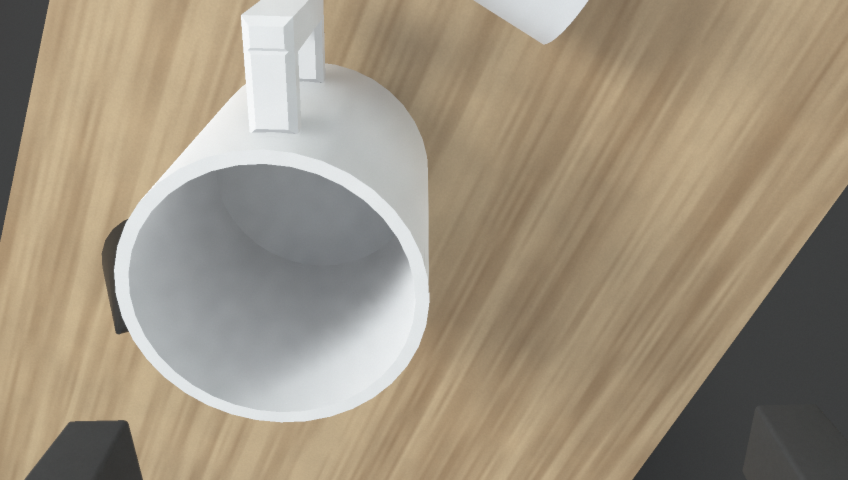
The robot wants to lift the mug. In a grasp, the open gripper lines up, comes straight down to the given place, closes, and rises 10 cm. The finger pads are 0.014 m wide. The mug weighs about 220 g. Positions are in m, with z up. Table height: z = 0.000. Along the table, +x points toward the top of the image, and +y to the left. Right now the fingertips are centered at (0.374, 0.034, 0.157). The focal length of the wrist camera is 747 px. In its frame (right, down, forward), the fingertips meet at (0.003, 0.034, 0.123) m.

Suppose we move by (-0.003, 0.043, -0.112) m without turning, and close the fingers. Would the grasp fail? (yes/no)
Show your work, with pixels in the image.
Open fingertips: (125, 205) and (459, 196)
Their height above the table: 0.045 m
Way in: clear.
The fingers overlap it by 0.044 m from their tips.
Width at the pads: 0.078 m
Once gripped, the pads press on it head-on.
Weight: about 220 g
Center of mass: (302, 197), 0.002 m horizontally from the middle of where it's gripped
The pads can hold that.
Answer: no

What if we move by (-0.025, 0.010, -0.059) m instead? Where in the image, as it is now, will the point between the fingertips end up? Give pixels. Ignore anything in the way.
(397, 362)

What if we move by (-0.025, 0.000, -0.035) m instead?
(436, 427)
